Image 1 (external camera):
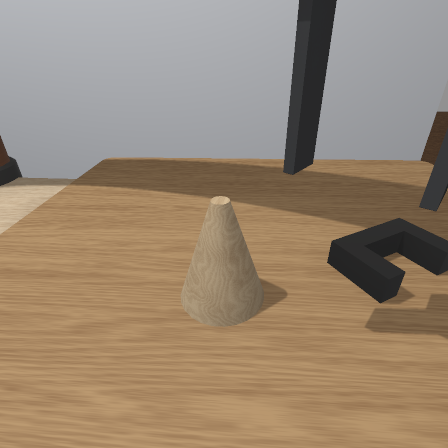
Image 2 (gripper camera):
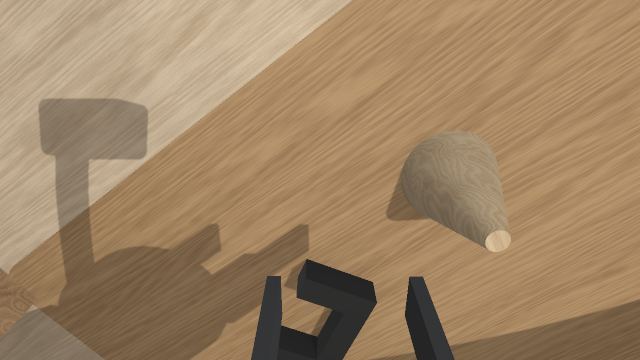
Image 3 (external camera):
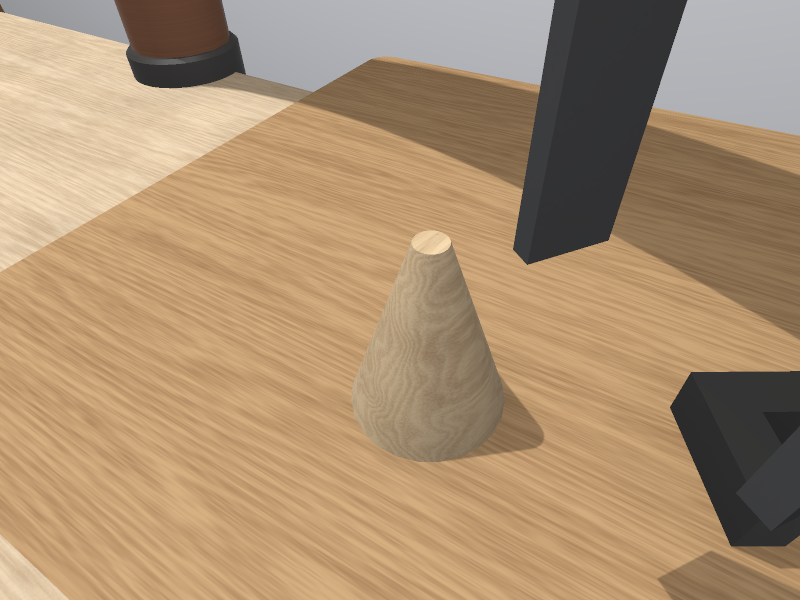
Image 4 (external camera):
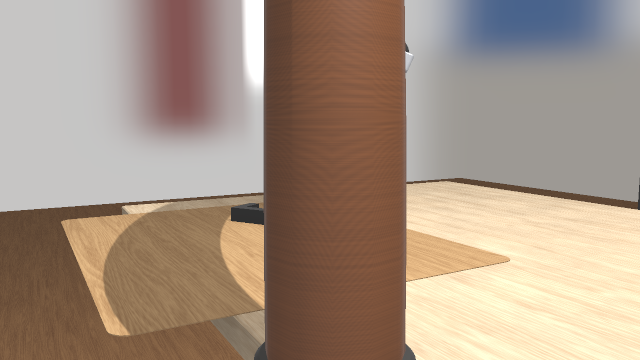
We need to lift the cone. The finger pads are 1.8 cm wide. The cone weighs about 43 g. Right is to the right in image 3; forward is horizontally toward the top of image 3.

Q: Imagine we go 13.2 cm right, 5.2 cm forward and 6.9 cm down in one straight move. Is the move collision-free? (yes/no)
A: yes
